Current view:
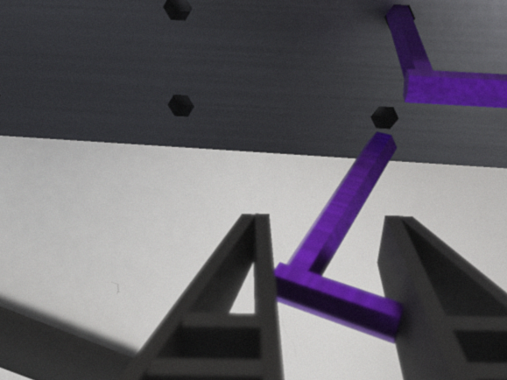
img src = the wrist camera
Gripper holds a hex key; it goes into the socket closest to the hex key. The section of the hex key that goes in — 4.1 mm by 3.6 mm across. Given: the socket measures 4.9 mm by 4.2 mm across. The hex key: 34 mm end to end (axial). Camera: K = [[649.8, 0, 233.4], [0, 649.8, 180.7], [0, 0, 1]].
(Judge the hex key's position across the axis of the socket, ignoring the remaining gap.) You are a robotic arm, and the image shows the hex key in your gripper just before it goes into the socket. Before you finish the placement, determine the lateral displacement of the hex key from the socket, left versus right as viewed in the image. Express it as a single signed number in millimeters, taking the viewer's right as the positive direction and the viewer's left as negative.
-1 mm
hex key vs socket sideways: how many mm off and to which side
1 mm, left
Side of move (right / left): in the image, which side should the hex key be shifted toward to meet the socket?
Right
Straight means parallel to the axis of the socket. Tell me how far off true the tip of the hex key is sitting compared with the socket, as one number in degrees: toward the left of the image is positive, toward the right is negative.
-21°
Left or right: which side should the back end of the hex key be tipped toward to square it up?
Right
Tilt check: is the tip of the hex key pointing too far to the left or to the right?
right
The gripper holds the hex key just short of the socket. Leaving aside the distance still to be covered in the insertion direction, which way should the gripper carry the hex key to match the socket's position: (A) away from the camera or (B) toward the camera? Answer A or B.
A
